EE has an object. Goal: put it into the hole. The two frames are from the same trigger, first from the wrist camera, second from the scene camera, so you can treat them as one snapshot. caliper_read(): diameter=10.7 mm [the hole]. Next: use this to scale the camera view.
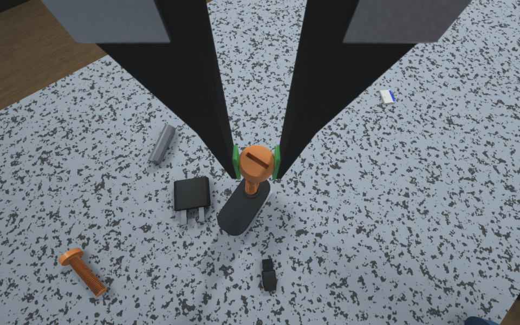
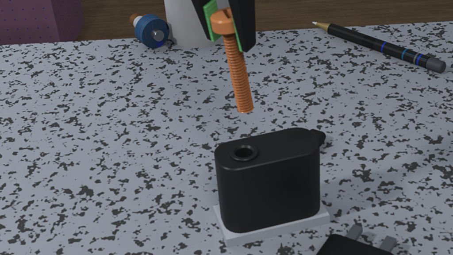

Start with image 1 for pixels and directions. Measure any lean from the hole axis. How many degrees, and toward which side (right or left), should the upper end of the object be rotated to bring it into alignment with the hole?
5° to the left
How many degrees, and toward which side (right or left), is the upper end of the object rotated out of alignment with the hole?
5° to the right
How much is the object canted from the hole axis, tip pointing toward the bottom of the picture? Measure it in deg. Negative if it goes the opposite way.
4
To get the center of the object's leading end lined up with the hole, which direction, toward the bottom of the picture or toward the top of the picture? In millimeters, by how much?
4.4 mm up
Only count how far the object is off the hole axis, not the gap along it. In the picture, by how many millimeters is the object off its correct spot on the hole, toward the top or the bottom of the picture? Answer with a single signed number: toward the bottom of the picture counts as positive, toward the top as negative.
+4.4 mm
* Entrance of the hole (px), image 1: (251, 189)
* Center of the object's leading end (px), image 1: (250, 189)
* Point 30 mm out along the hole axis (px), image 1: (250, 183)
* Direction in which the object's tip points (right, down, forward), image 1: [-0.08, 0.35, 0.93]
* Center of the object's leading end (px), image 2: (245, 109)
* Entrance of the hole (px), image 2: (244, 151)
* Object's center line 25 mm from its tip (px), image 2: (238, 72)
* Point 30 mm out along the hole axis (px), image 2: (240, 109)
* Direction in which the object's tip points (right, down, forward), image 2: [0.18, 0.82, 0.54]
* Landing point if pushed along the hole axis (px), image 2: (248, 147)
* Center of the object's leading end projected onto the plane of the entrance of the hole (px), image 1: (251, 193)
